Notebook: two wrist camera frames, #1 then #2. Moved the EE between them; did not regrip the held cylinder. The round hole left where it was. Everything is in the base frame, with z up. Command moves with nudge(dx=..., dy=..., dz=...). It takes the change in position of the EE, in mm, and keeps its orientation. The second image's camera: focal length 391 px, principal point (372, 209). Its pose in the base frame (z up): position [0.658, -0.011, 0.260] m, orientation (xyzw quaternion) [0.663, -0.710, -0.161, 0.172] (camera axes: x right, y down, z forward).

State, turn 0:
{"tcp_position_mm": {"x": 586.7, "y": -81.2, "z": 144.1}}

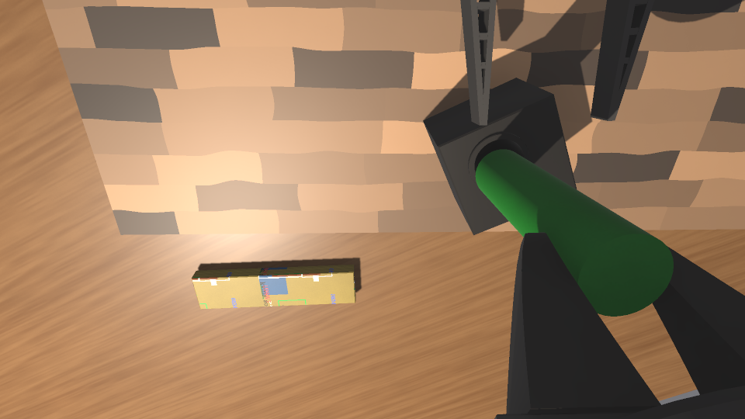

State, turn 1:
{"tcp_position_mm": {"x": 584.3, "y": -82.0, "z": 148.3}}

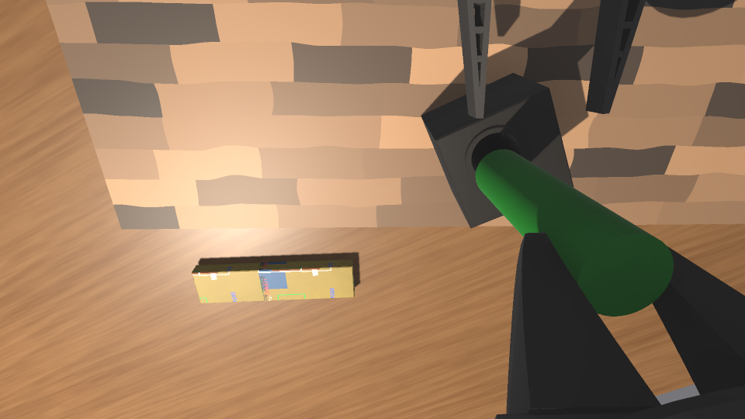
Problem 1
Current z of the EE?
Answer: 148.3
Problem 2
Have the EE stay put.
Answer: nudge(dx=0.0, dy=0.0, dz=0.0)
